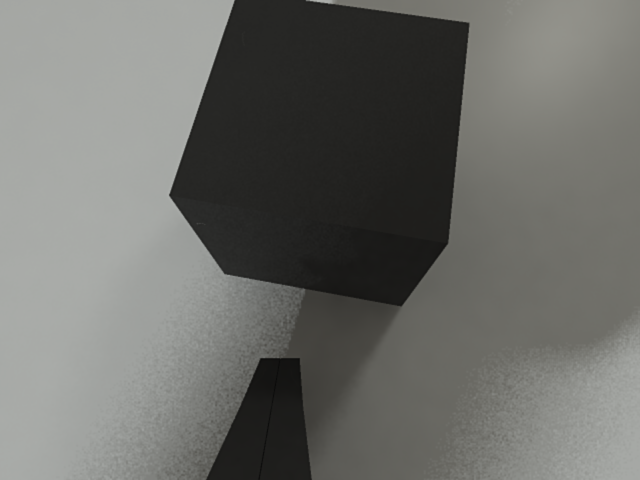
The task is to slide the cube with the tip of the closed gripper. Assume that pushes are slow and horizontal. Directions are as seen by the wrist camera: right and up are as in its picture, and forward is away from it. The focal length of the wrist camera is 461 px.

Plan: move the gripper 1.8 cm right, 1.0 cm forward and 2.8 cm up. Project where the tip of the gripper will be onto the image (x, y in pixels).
[353, 265]

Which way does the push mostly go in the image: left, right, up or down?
up

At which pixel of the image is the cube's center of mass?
[329, 166]

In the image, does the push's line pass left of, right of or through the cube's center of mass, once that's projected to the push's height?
Right of it

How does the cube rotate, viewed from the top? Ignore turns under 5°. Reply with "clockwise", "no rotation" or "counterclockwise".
counterclockwise
